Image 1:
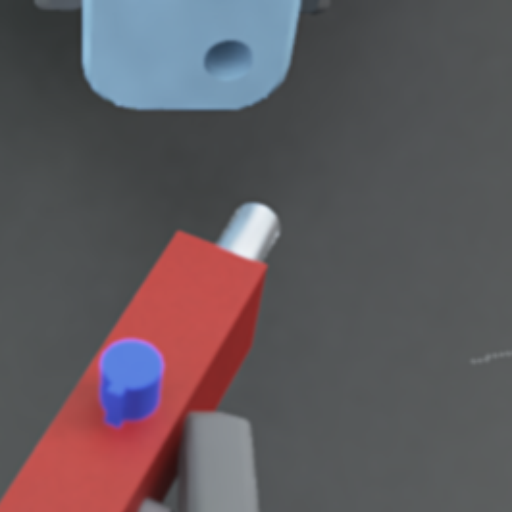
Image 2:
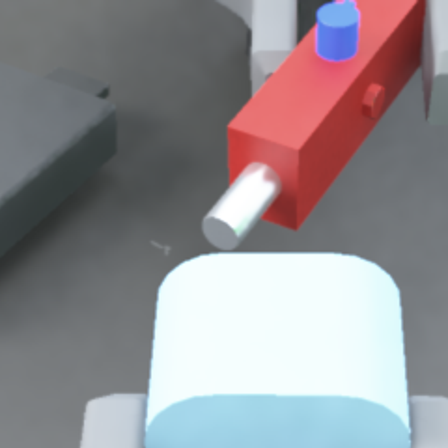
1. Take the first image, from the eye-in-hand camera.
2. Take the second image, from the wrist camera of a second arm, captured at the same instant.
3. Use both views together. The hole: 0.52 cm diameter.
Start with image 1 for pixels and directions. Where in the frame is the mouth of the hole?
[228, 60]
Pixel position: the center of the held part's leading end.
[258, 221]
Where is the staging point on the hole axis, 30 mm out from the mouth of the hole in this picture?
[246, 278]
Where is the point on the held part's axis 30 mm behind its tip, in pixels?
[119, 450]
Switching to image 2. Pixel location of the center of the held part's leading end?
[220, 233]
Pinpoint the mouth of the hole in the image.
[233, 360]
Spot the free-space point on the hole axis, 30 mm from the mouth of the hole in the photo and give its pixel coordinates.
[241, 158]
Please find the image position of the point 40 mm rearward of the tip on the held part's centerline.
[374, 41]
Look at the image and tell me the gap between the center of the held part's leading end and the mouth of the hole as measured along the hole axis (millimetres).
20 mm
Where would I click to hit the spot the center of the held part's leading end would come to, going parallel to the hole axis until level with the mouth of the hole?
[212, 376]
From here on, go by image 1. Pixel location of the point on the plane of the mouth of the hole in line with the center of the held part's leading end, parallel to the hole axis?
[245, 79]
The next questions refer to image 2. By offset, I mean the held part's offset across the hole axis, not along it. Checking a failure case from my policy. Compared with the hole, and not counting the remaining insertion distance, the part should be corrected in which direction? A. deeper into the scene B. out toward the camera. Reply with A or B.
B
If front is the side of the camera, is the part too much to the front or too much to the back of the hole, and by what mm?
Too much to the back, 3 mm.
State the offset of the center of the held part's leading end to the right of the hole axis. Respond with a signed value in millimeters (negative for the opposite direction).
-2
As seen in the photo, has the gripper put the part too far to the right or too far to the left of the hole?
It has put it too far to the left.
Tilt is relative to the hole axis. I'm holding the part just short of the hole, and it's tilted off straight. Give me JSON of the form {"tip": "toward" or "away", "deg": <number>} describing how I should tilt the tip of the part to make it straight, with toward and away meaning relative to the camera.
{"tip": "toward", "deg": 2}
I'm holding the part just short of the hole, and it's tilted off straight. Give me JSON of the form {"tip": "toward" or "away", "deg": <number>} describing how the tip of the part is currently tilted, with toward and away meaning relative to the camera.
{"tip": "away", "deg": 2}
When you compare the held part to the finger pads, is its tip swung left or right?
Left
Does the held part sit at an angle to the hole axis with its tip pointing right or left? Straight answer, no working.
Left
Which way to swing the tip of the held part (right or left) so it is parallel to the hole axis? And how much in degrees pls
Right, 27°
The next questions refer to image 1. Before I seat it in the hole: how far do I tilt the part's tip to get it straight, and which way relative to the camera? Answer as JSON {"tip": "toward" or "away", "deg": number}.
{"tip": "toward", "deg": 5}
